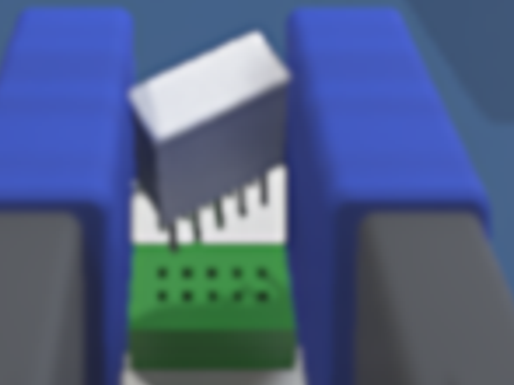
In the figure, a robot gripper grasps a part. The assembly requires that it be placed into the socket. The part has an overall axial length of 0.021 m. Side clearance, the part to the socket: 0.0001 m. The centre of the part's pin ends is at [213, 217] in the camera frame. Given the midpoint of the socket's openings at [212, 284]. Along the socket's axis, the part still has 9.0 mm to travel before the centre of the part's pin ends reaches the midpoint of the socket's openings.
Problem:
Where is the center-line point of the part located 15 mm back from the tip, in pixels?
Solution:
[209, 124]

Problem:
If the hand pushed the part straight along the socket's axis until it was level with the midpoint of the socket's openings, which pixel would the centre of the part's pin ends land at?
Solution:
[212, 266]

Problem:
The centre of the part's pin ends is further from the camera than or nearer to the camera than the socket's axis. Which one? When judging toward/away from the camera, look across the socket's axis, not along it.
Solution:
Further

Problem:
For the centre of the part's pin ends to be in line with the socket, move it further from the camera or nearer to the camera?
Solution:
Nearer

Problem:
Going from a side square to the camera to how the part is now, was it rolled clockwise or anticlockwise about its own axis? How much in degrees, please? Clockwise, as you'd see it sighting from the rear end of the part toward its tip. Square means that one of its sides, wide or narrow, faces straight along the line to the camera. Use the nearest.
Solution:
27.5 deg anticlockwise

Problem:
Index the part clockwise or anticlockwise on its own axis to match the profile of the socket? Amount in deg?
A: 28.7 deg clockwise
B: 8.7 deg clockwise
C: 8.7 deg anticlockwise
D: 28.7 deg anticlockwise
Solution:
A

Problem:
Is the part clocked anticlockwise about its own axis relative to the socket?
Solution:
Yes

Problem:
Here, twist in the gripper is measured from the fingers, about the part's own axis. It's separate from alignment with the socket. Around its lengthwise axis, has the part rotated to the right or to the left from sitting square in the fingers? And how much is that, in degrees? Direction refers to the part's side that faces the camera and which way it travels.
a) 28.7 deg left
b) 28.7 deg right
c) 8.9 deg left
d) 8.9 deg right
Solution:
b

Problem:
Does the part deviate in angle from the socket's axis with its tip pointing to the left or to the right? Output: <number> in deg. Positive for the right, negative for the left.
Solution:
2.1

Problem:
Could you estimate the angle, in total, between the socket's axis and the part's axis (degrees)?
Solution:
2.1

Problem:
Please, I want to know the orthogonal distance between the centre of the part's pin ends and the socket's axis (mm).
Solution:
2.0
